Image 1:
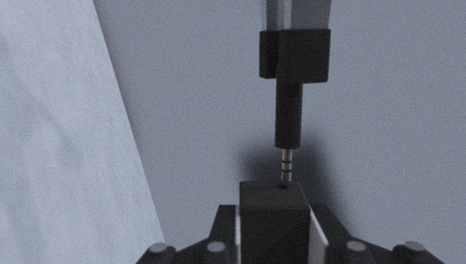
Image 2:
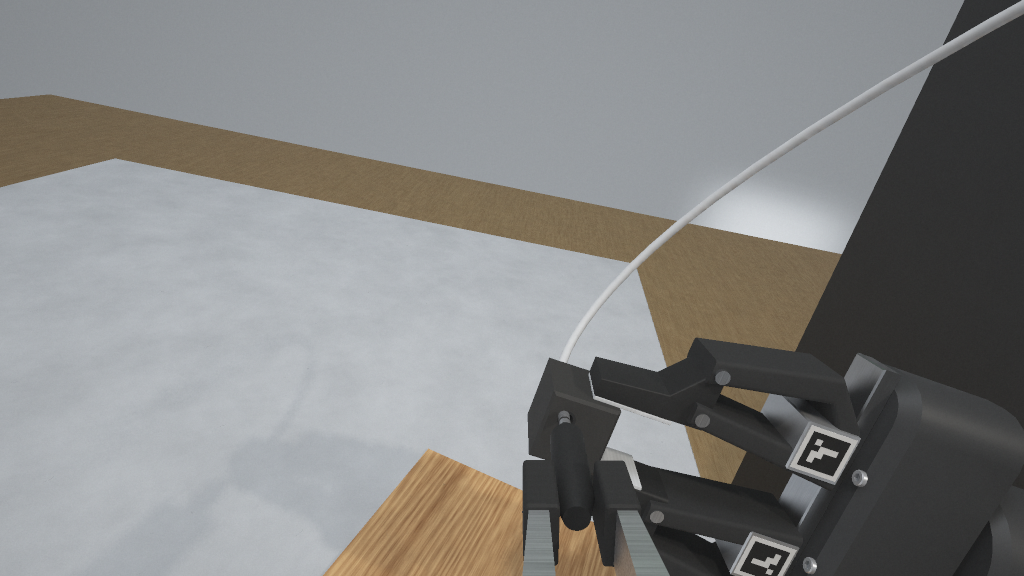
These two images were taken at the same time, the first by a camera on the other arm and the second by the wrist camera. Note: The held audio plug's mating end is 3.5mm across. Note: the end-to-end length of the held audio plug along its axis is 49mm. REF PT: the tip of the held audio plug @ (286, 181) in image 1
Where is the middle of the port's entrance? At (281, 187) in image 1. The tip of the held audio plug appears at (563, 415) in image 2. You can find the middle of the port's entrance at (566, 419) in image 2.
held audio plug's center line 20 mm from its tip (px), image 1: (287, 129)
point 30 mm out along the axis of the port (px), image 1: (283, 108)
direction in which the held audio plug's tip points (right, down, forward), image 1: [0.01, 0.97, 0.24]
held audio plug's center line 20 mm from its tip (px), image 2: (568, 449)
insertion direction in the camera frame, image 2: [0.01, -0.24, 0.97]
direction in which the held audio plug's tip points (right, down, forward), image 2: [0.04, -0.23, 0.97]
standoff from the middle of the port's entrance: 1 mm
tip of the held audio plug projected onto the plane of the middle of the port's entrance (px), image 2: (563, 412)
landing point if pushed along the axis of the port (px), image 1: (286, 184)
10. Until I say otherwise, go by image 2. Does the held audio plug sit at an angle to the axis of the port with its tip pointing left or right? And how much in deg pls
1° right
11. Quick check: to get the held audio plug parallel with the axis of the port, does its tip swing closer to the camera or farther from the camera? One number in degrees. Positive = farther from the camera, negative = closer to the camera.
-1
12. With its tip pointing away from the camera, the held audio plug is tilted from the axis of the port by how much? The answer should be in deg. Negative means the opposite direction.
1
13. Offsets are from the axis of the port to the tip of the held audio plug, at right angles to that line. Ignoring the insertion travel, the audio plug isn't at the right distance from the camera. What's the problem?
It's too close to the camera.
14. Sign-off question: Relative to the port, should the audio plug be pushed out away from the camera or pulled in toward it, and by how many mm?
Out away from the camera, 3 mm
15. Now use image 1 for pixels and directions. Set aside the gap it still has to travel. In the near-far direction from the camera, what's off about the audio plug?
It's too far from the camera.
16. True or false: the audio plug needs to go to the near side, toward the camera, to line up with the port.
True
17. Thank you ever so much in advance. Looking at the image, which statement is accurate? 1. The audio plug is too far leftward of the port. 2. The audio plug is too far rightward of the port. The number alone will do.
2
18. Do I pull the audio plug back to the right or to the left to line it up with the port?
left
